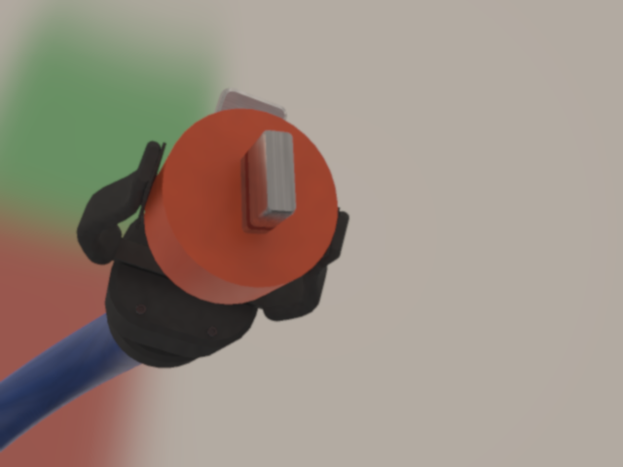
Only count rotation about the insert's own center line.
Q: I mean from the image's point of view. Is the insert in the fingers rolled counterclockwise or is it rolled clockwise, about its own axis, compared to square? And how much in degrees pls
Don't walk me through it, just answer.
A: 18.3 degrees counterclockwise
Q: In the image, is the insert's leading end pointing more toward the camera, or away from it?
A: Toward
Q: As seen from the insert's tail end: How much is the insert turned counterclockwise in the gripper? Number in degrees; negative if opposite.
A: -18.3
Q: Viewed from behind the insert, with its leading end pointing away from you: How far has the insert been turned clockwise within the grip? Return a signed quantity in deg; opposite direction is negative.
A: 18.3
